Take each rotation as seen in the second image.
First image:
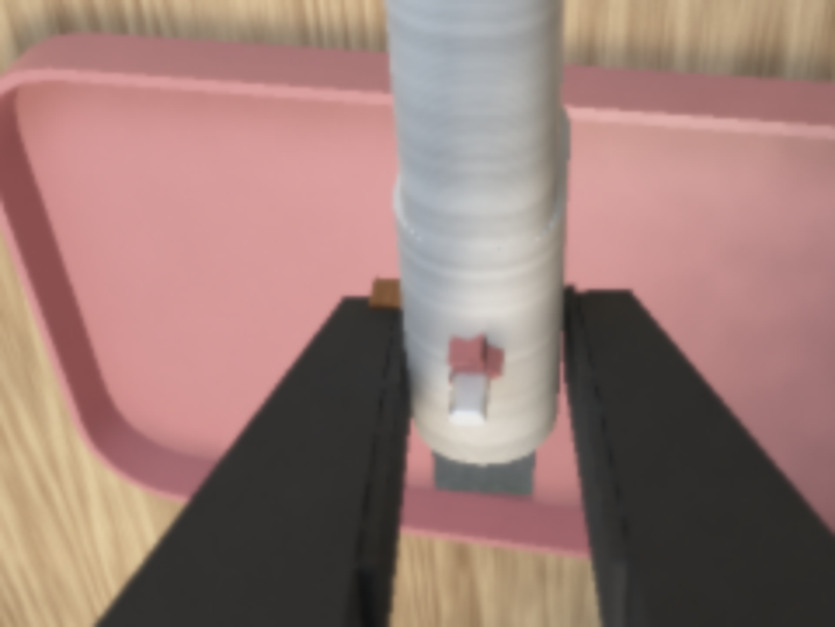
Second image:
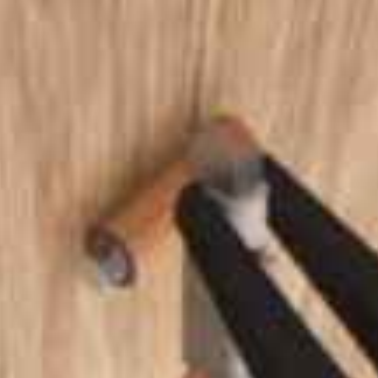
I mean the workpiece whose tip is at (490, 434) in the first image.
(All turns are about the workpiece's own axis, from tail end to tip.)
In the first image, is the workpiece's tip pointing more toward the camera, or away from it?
Away
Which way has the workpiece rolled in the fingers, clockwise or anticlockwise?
Anticlockwise
